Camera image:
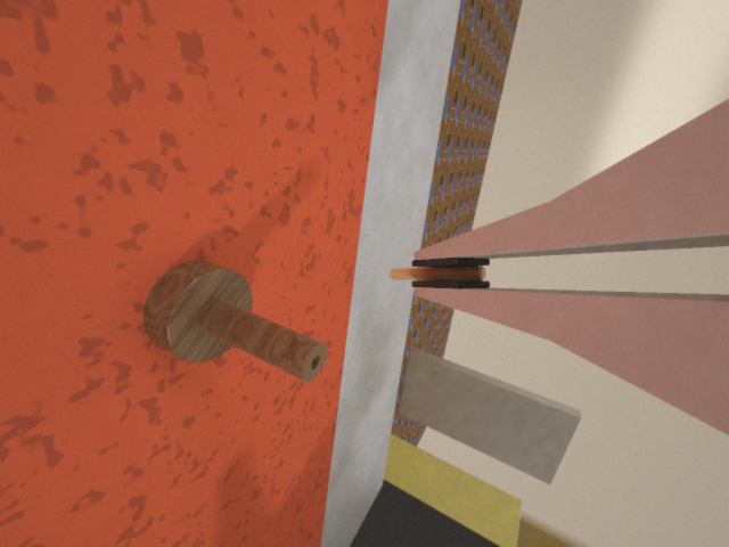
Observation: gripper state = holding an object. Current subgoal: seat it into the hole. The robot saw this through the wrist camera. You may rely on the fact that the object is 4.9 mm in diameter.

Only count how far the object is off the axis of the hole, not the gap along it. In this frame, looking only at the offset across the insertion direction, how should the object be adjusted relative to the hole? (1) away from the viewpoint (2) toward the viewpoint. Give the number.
2
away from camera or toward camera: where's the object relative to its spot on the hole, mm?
away from camera, 12 mm
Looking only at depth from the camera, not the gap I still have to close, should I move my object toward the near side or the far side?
Toward the near side.
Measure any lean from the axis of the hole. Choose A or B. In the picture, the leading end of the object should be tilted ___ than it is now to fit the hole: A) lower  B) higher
B
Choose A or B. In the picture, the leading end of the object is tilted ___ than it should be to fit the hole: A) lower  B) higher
A
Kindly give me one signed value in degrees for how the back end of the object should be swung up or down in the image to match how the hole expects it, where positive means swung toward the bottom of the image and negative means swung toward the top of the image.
+11°
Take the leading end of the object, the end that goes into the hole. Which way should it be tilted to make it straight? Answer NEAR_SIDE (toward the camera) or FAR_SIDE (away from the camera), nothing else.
NEAR_SIDE
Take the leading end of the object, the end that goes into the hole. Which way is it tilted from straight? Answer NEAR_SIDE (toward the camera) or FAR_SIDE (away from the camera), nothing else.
FAR_SIDE
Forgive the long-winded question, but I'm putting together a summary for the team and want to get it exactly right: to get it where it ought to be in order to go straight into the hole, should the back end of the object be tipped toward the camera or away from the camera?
Away
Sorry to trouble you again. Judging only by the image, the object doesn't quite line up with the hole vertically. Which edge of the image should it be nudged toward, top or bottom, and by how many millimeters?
Bottom, 40 mm
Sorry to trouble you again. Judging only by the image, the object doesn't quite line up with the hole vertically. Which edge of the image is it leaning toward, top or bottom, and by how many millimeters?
Top, 40 mm
